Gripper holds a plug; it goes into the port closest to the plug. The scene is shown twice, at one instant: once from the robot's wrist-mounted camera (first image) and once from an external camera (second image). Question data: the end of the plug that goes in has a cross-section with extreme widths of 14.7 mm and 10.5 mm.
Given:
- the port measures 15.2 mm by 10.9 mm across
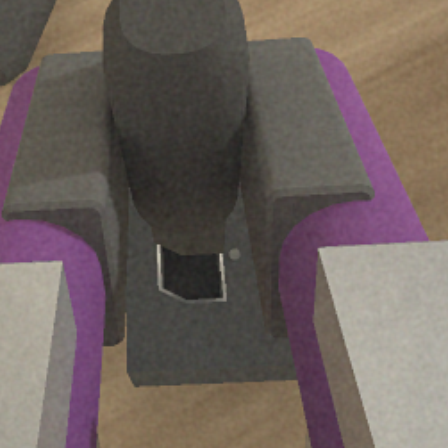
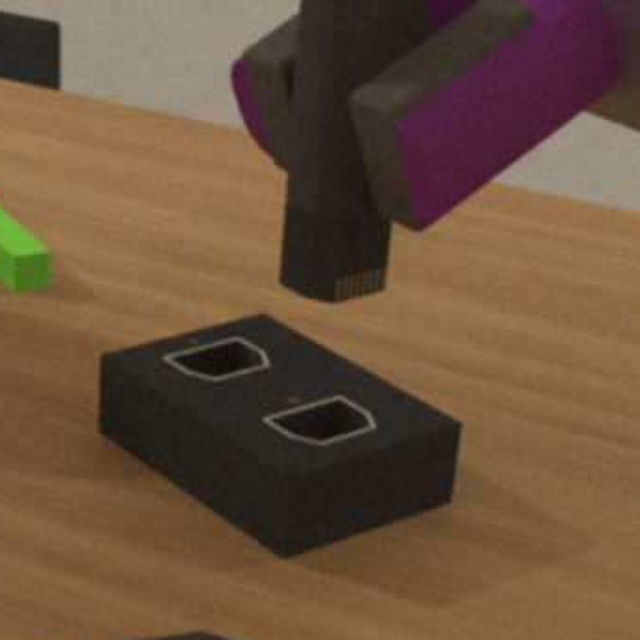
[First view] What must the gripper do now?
It's lined up and straight, so guide it straight in.

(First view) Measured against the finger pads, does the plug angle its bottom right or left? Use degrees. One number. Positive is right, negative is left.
0

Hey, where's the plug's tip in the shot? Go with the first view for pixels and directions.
(185, 208)

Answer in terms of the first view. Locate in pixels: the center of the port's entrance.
(189, 257)

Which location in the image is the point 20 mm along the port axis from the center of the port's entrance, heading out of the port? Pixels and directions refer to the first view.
(187, 216)

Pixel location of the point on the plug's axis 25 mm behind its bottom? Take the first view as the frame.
(180, 134)

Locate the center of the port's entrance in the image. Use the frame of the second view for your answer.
(324, 421)

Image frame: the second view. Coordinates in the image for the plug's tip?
(337, 286)

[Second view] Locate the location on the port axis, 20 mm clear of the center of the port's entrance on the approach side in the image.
(335, 305)

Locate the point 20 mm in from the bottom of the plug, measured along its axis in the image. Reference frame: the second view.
(349, 159)

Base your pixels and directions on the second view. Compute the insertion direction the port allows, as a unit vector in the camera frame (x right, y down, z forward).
[-0.02, 0.83, 0.56]

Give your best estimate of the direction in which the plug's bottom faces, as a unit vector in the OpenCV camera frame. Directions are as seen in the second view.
[-0.02, 0.83, 0.56]

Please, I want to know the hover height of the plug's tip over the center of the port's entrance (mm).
23.1

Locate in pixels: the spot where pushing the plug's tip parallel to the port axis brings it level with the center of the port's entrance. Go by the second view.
(324, 422)

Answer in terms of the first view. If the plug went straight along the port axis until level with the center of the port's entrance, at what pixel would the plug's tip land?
(189, 256)

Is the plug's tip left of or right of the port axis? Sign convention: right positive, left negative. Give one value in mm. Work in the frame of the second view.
0.0
